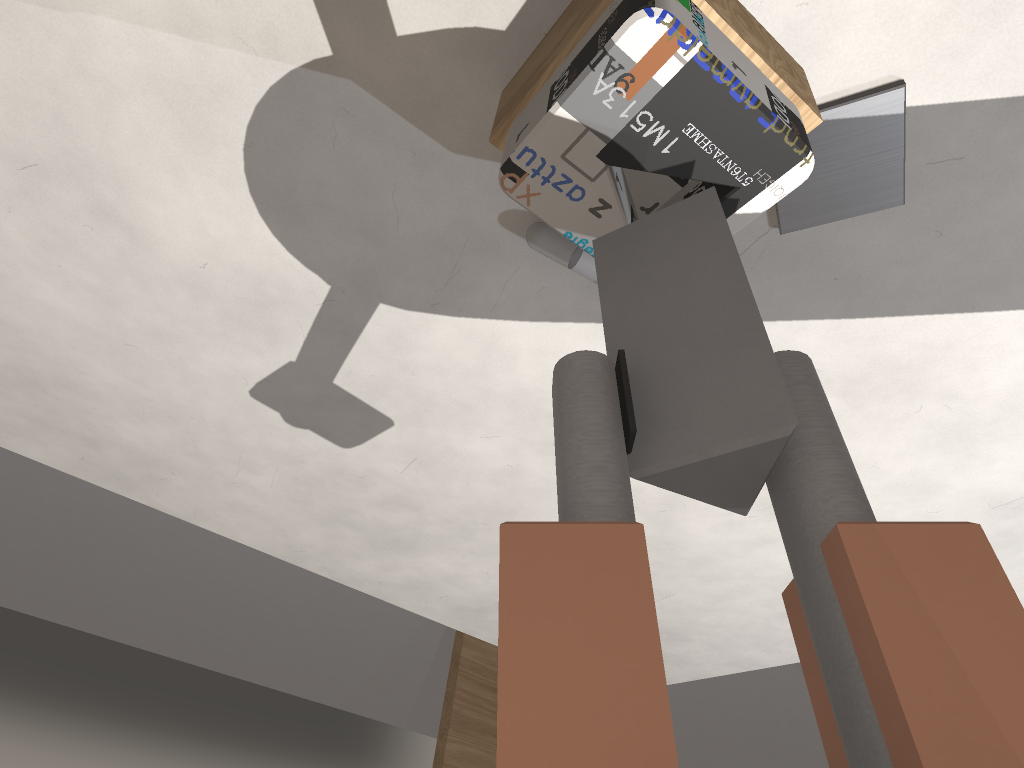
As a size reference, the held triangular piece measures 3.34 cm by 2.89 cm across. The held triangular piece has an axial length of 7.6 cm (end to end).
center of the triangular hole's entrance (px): (660, 209)
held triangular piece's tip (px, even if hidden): (663, 237)
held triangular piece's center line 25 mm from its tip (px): (678, 300)
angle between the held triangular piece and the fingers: 0°
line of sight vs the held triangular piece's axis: 39°
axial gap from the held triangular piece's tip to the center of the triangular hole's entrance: 13.1 mm
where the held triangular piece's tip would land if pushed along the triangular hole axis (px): (661, 209)

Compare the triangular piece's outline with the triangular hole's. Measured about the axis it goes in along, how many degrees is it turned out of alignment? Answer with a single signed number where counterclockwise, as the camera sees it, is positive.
+37 degrees

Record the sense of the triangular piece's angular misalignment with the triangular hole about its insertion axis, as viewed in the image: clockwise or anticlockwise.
anticlockwise

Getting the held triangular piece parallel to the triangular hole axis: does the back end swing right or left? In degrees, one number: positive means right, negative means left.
-7

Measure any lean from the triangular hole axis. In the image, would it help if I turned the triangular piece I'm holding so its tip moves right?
Yes
